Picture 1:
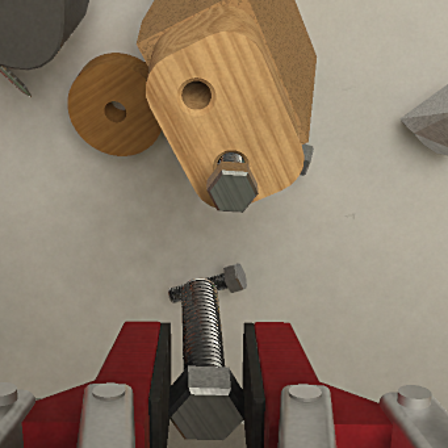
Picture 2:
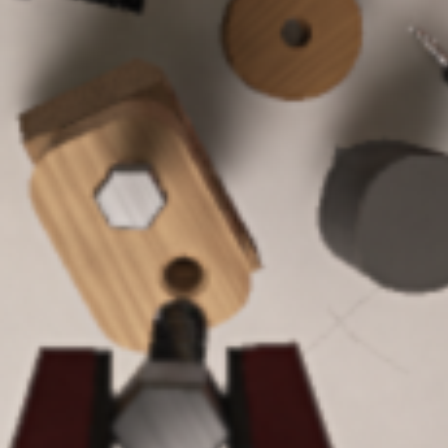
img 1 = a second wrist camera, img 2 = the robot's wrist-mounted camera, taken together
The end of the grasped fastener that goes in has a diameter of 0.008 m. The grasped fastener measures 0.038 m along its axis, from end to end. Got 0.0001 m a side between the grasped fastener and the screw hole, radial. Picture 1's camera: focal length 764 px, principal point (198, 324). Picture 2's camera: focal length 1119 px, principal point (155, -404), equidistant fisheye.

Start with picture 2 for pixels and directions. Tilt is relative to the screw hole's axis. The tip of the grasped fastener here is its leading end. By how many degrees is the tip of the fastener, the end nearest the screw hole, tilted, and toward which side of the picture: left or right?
3° to the right
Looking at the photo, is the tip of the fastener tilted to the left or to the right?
To the right.
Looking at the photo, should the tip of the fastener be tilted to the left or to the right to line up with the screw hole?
To the left.
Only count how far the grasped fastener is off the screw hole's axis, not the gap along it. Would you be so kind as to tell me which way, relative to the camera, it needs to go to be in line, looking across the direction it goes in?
Away from the camera
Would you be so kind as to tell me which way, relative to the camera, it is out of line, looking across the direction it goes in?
Toward the camera
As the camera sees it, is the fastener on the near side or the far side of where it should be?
the near side
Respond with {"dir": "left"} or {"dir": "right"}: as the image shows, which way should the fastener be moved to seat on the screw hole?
{"dir": "right"}
